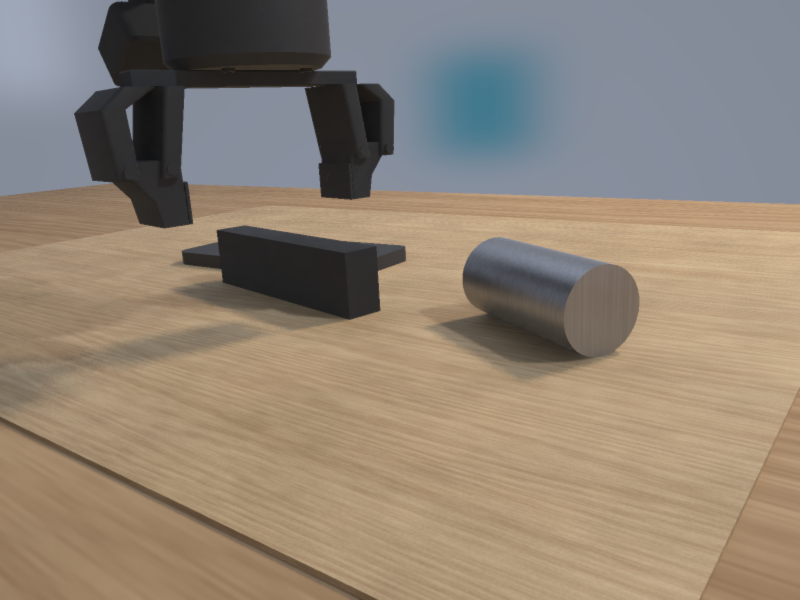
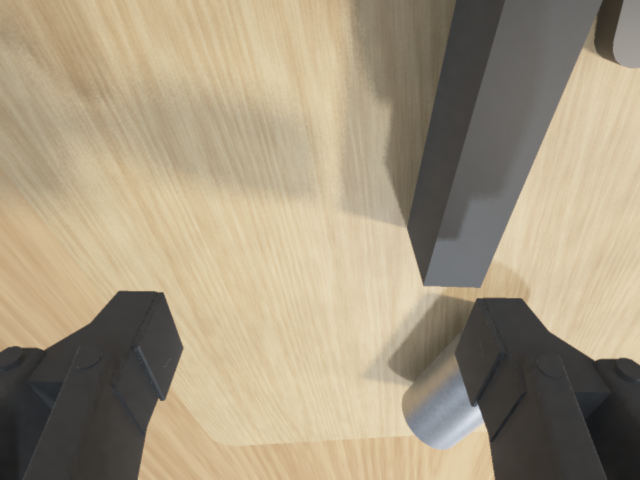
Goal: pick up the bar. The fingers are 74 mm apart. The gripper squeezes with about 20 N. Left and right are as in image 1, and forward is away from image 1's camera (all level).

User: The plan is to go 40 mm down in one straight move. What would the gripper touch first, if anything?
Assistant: The bar
